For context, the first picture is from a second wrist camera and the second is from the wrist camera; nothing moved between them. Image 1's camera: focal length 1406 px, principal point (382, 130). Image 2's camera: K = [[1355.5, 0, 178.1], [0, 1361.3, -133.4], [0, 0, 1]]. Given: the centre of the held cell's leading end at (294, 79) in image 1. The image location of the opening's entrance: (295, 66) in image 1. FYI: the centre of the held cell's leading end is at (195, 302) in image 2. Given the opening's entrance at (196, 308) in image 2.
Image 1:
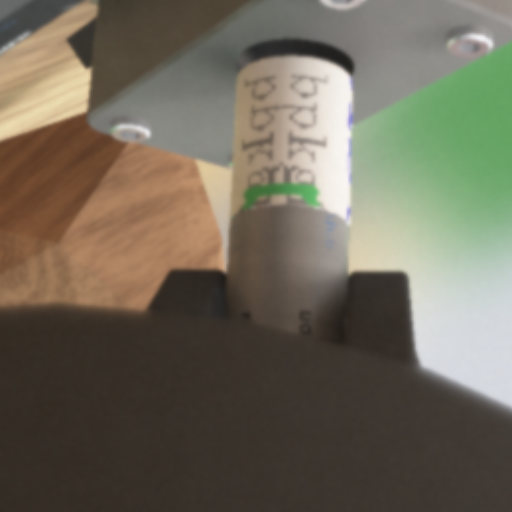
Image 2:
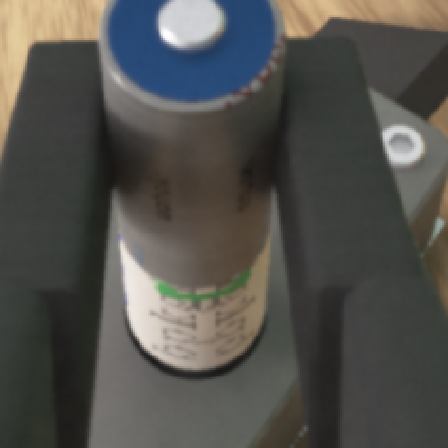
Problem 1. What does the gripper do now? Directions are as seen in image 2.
It's lined up and straight, so slide it straight in.
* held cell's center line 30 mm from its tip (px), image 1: (286, 311)
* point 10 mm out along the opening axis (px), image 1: (292, 139)
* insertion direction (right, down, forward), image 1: [0.01, -0.91, 0.41]
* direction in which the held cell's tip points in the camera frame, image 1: [0.01, -0.91, 0.41]
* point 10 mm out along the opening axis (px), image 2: (195, 266)
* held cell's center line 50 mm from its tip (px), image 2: (191, 27)
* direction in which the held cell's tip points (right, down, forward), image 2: [0.02, 0.66, 0.75]
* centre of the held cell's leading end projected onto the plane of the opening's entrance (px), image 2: (195, 309)
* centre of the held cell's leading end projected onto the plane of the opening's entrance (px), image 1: (295, 66)

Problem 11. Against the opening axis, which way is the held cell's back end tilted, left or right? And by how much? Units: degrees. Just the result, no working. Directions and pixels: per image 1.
0°
